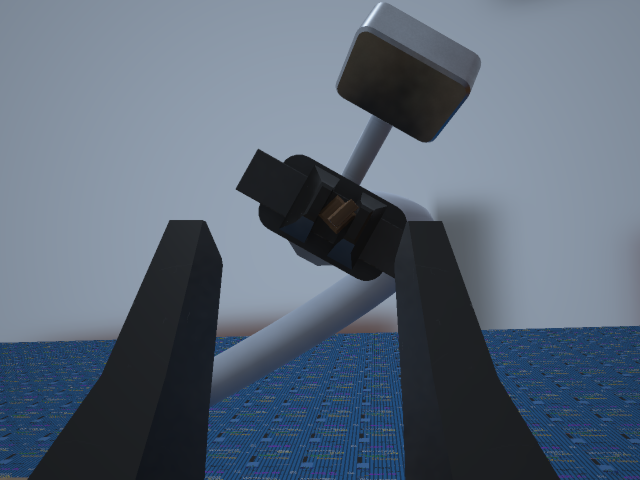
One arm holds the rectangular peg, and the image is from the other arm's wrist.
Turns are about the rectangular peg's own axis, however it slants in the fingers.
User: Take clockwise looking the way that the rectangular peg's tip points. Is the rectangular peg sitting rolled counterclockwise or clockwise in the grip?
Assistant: Counterclockwise
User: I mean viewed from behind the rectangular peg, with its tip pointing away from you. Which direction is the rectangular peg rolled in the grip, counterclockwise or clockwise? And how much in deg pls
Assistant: 18 degrees counterclockwise
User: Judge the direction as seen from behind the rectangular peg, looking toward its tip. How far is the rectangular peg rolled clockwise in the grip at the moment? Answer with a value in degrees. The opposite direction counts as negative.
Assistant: -18
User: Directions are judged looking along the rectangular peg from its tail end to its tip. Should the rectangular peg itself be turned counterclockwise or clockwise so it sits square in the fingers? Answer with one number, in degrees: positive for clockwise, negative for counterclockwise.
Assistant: 18
